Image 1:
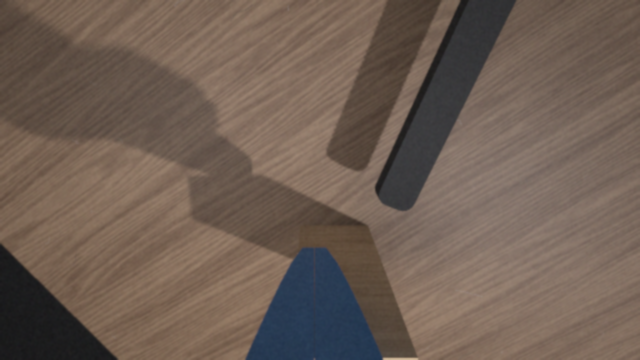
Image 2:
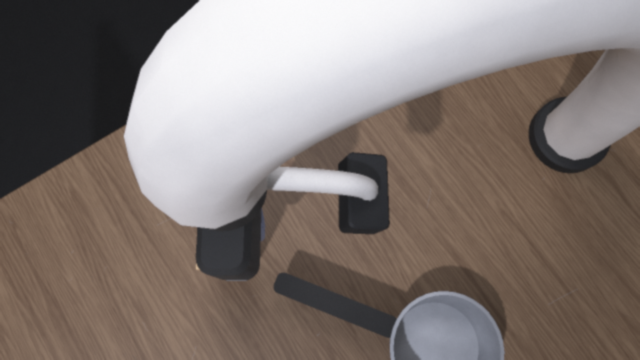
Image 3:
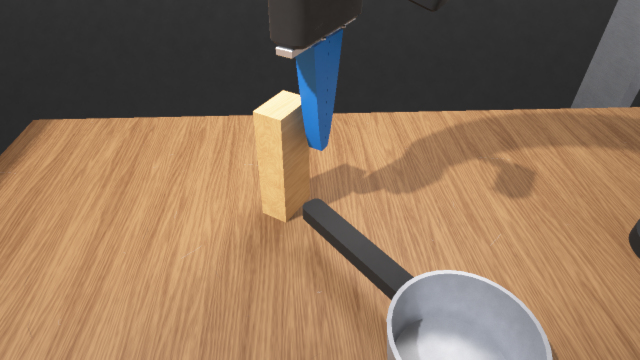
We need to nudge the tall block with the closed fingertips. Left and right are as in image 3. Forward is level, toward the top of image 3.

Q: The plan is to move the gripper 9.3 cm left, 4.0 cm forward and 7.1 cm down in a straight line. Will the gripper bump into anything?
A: Yes.
